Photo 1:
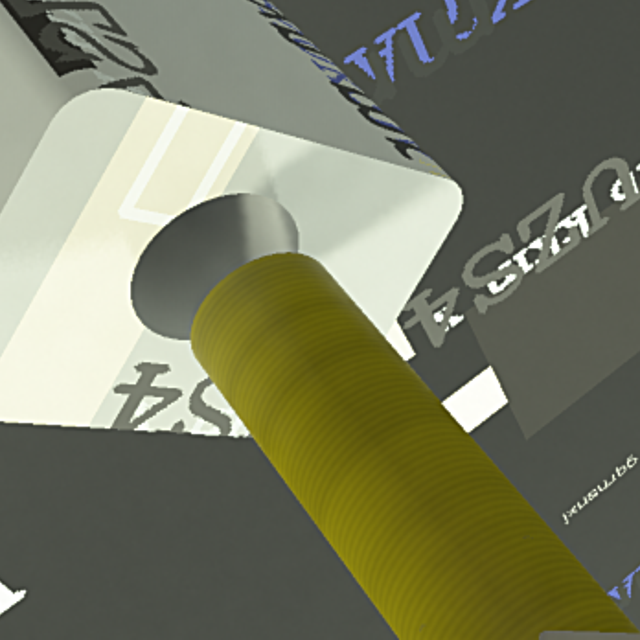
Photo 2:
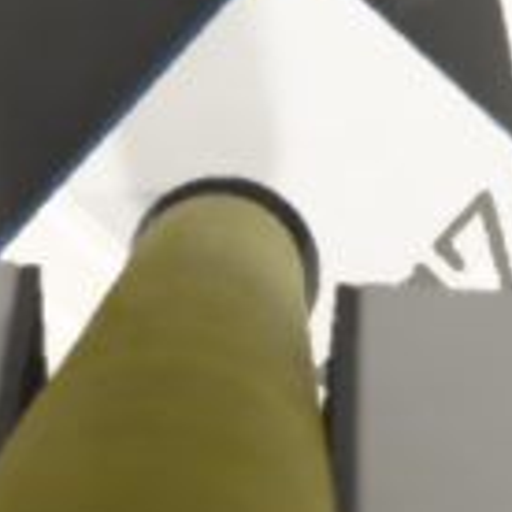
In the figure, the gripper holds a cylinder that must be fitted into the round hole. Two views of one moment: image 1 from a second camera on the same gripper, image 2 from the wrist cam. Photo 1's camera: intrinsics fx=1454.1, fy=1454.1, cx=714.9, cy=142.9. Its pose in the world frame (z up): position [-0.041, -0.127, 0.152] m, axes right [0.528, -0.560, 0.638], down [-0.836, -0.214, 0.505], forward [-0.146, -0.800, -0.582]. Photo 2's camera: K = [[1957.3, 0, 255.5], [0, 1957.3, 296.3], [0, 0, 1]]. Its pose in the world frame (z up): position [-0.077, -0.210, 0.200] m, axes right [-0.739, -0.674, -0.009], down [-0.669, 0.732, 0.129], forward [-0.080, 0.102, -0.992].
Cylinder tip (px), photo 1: (263, 315)
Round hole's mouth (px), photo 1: (217, 267)
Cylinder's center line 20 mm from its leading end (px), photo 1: (402, 490)
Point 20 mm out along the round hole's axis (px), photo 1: (345, 429)
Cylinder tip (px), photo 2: (216, 280)
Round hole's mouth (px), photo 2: (222, 274)
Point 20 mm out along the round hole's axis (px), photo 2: (213, 314)
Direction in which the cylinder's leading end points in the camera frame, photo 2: [0.01, -0.13, 0.99]
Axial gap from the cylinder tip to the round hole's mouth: 0.007 m
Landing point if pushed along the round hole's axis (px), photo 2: (219, 268)
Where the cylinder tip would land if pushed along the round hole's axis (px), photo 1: (222, 263)

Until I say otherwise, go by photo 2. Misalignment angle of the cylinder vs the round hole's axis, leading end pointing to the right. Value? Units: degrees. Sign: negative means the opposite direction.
0
